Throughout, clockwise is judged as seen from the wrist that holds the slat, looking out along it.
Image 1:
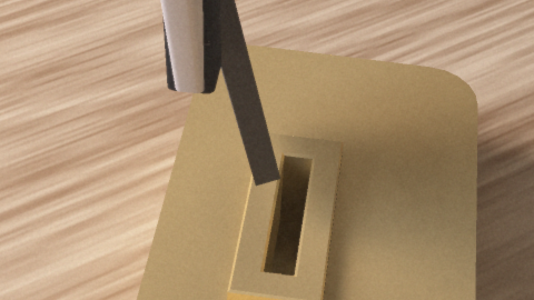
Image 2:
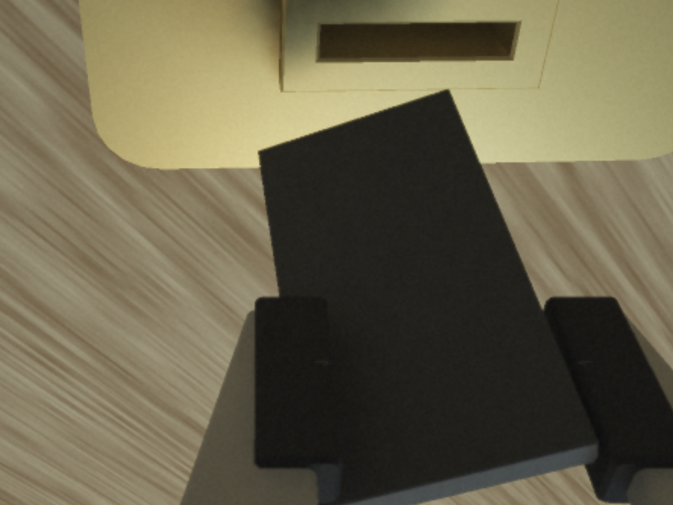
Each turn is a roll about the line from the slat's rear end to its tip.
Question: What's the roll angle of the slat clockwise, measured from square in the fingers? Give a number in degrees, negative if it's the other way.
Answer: -19
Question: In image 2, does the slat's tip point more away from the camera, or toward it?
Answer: away
